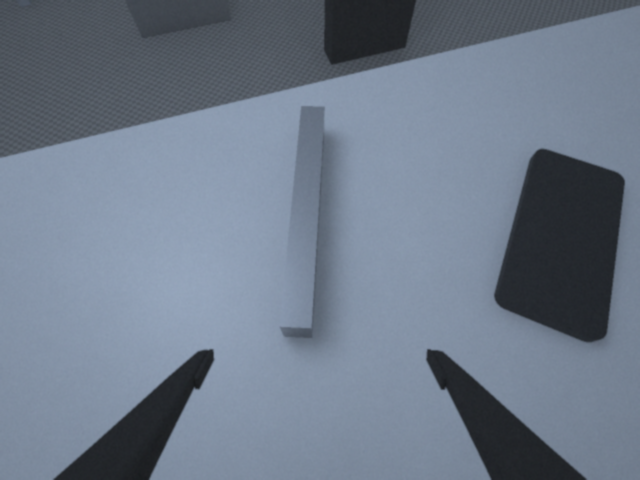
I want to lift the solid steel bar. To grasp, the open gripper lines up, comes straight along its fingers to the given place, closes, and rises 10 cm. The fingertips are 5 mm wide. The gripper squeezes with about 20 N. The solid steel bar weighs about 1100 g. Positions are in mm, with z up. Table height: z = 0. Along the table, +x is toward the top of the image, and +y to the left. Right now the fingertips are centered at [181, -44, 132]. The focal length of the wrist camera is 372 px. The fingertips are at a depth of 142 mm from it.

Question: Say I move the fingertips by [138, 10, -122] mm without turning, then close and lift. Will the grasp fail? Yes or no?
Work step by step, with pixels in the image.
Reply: Open fingertips: [259, 209] and [356, 209]
Their height above the table: 10 mm
Way in: clear.
The fingers overlap it by 31 mm from their tips.
Width at the pads: 21 mm
Once gripped, the pads press on it head-on.
Weight: about 1100 g
Center of mass: [306, 210]
The pads can hold that.
Answer: No
